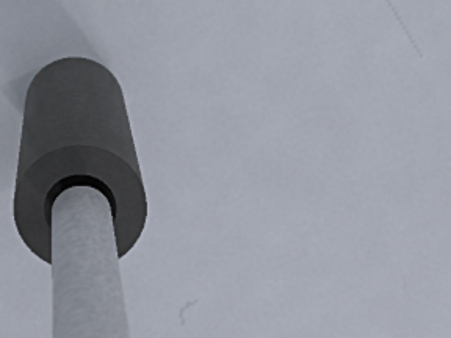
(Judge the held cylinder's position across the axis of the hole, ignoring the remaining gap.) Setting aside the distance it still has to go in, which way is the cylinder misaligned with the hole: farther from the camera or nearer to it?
Nearer
